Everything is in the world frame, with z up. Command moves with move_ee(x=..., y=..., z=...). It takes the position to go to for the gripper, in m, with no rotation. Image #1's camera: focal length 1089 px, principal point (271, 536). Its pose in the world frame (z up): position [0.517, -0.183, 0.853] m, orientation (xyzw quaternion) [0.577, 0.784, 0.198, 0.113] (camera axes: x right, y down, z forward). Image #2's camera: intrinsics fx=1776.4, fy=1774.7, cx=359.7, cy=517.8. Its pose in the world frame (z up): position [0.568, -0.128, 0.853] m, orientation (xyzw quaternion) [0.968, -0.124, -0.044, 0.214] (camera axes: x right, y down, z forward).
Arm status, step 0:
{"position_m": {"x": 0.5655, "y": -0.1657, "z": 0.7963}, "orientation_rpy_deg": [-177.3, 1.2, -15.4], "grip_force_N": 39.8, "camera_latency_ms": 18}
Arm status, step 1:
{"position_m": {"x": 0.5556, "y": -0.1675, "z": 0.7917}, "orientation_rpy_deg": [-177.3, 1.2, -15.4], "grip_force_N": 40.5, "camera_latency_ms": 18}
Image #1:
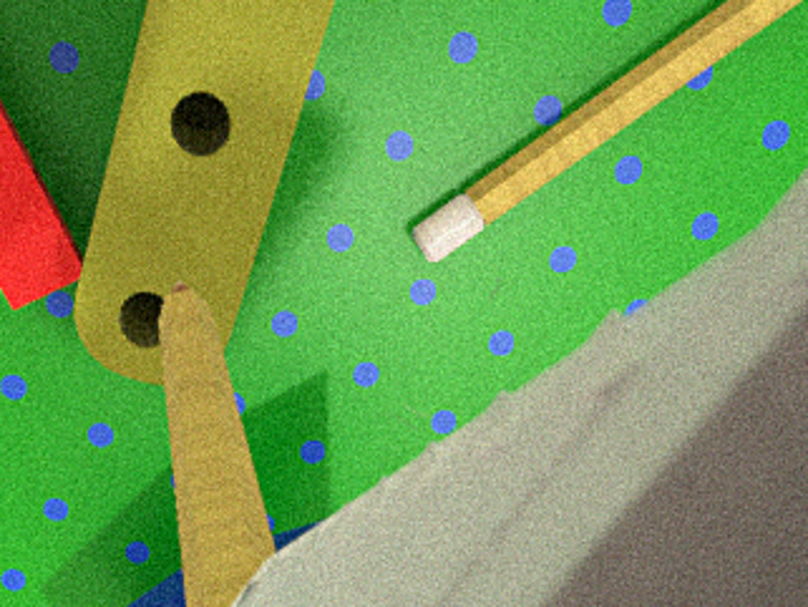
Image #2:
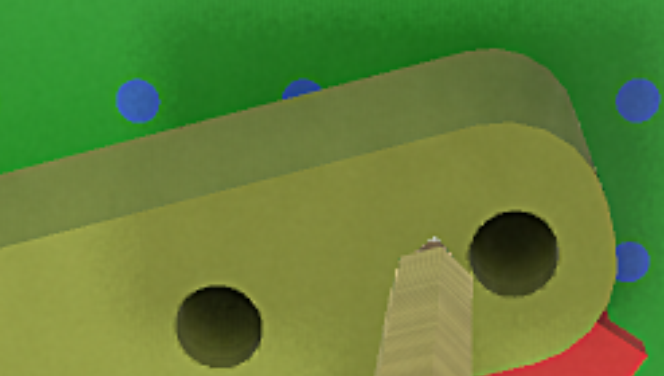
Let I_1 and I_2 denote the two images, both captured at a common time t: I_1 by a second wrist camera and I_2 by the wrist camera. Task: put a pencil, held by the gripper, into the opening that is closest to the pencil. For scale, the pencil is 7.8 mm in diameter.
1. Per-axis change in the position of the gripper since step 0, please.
{"x": -0.0099, "y": -0.0018, "z": -0.0046}
